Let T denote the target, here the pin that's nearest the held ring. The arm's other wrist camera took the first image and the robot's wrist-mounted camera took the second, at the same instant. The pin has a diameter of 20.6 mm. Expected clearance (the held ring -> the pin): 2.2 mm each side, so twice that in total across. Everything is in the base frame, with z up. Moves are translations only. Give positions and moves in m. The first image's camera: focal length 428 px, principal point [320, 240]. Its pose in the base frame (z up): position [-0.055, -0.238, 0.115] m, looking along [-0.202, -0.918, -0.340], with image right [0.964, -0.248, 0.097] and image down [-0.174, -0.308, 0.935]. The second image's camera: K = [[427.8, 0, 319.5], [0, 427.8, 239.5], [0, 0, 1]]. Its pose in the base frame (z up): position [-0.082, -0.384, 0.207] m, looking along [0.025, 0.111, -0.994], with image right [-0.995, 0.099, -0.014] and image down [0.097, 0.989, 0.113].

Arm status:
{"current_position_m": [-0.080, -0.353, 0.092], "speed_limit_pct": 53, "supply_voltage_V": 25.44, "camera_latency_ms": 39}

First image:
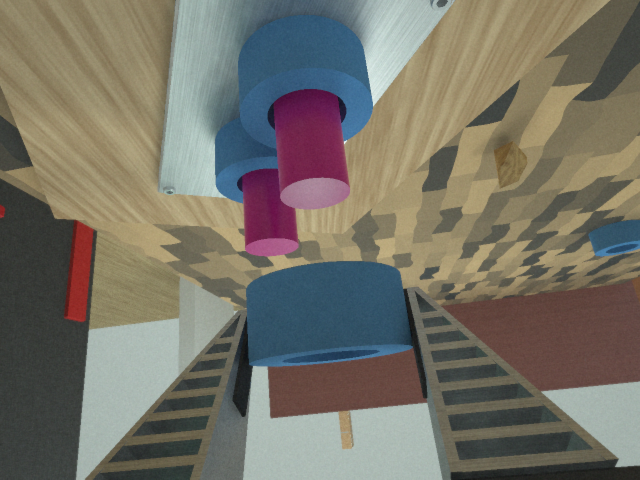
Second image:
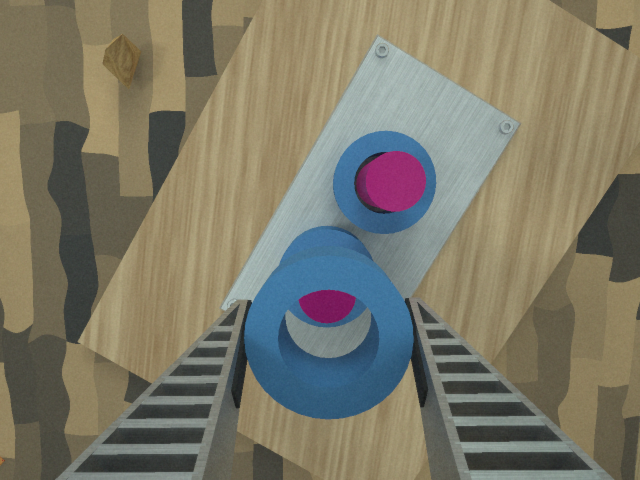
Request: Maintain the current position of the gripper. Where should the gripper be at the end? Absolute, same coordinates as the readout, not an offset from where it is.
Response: [-0.080, -0.353, 0.092]

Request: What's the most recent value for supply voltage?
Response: 25.44 V
